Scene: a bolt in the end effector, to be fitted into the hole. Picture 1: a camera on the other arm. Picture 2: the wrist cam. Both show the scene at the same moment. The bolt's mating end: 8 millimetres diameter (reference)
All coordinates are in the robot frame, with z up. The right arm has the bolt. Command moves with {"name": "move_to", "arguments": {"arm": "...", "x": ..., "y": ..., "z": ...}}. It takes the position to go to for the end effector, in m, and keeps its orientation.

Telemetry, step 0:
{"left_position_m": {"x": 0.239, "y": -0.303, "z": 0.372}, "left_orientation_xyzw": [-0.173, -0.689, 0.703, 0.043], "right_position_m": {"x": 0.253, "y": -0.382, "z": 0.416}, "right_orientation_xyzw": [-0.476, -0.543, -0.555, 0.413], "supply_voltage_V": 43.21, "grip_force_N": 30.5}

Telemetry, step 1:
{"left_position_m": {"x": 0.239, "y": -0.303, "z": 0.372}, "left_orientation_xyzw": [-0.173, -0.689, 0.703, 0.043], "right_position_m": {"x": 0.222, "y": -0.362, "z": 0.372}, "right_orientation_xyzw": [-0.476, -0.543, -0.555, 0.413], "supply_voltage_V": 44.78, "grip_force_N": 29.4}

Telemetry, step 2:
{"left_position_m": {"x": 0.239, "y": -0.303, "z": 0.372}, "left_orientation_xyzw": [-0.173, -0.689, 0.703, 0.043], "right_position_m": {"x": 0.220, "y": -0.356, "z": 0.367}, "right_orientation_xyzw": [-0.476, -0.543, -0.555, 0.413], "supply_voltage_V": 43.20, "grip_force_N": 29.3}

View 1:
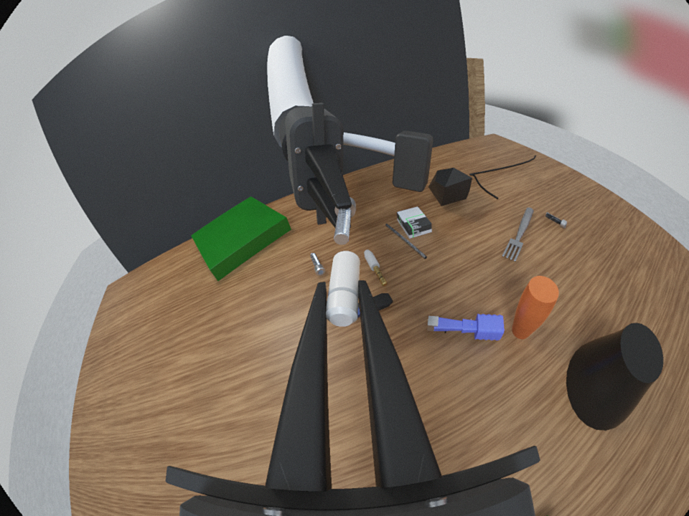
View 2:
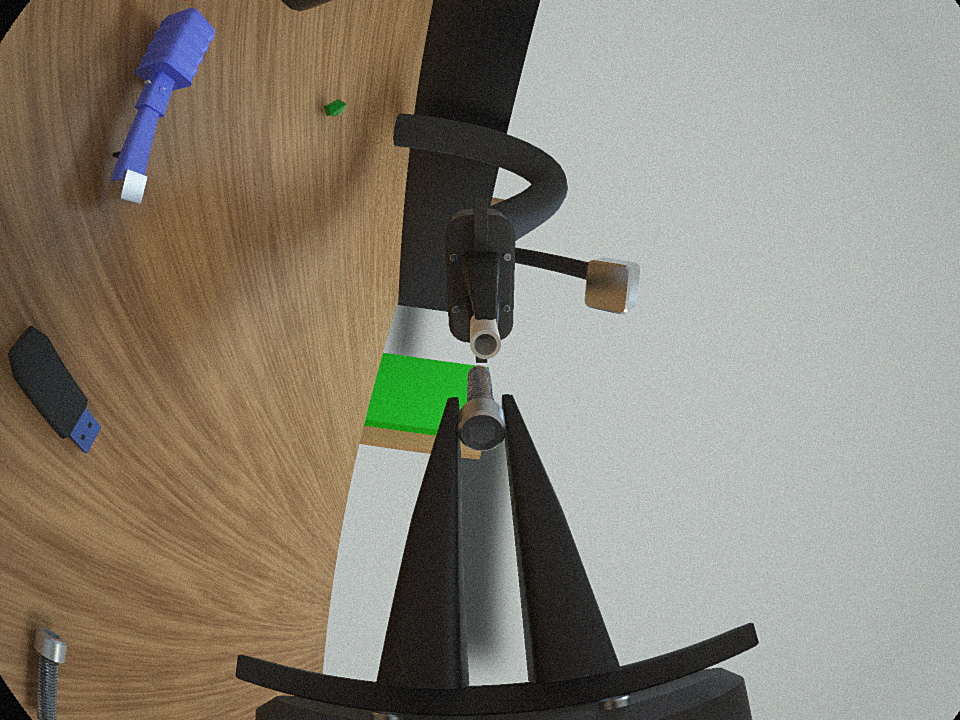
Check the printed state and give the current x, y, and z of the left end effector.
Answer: {"x": 0.239, "y": -0.303, "z": 0.372}
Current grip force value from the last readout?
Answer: 29.3 N
